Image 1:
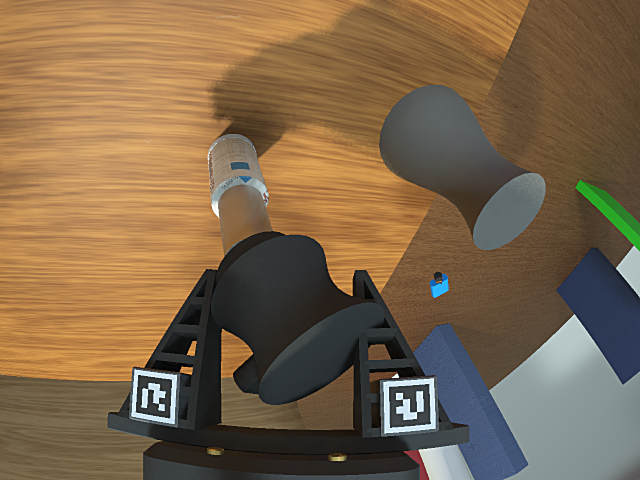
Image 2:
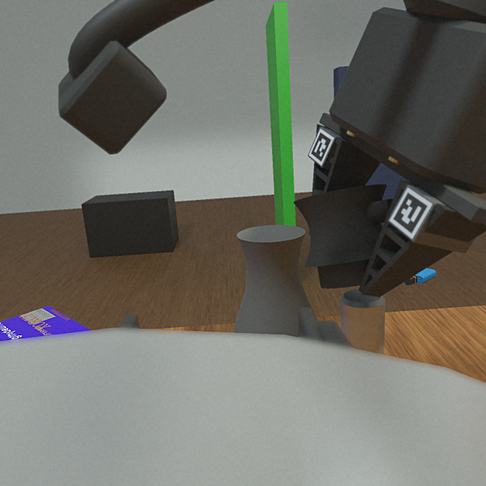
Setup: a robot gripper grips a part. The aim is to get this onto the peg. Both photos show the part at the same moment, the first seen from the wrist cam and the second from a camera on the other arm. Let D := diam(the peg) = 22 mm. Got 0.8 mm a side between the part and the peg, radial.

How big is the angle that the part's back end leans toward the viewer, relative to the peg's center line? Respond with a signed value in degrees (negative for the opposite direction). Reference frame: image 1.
0

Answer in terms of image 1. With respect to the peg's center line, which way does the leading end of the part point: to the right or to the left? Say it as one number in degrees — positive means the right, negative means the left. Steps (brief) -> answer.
Leading end at (256, 268)
30 mm back along its center line: (300, 326)
If it were straight, that would be at (273, 336)
The difference has a component of 28.1 px to the right
At about 3.14 px/mm, that's 28.1 / 3.14 = 8.9 mm
Its back end leans asin(8.9 / 30) = 17° that way, so its leading end points to the left
Answer: -17

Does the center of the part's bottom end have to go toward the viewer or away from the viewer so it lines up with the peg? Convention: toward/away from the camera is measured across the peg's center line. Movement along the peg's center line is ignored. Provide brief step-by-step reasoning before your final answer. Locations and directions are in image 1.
Image 1: leading end at (256, 268), peg at (253, 261)
Image 2: leading end at (354, 282), peg at (362, 295)
Let g be the gap along the axis, d the offset away from image 1's camera, and s the offset to the right in image 1
s ≈ 0.8 mm
In image 1 it looks 2.7 mm out along the axis: 0.73 g + 0.69 d = 2.7
In image 2 it looks -3.7 mm across the axis (right is positive): 0.84 d - 0.55 s = -3.7
Solving: g = 7.4 mm, d = -3.9 mm
Answer: Away
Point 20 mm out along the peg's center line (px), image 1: (262, 301)
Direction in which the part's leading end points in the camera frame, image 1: [-0.57, -0.57, 0.59]
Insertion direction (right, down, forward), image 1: [-0.30, -0.67, 0.68]
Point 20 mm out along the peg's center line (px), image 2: (362, 257)
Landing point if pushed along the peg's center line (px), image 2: (354, 296)
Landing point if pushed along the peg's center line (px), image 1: (253, 254)
